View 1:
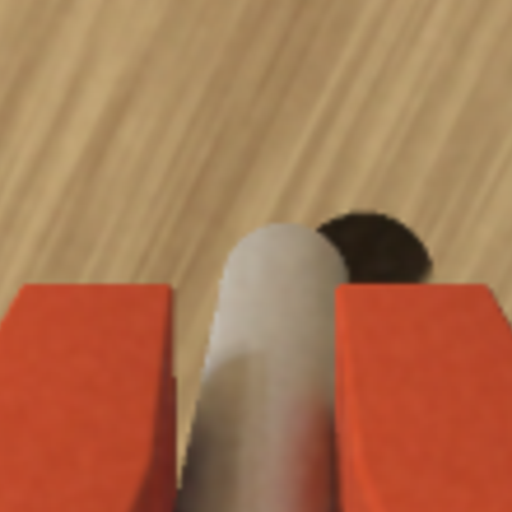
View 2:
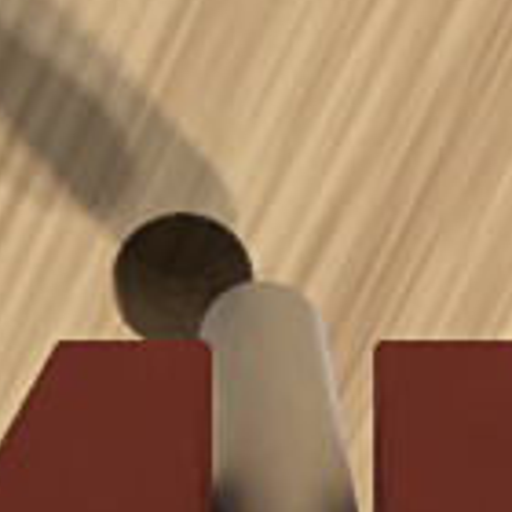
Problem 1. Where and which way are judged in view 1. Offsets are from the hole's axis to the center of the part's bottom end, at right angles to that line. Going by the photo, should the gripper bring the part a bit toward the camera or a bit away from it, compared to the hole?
A bit away from the camera, 1.4 mm.
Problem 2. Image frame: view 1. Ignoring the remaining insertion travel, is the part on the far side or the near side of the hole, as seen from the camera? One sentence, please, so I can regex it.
It is on the near side.
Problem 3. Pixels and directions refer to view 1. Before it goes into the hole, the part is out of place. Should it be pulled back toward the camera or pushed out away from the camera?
Pushed out
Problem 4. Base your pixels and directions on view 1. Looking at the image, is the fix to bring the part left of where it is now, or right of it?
The fix is to bring it right.
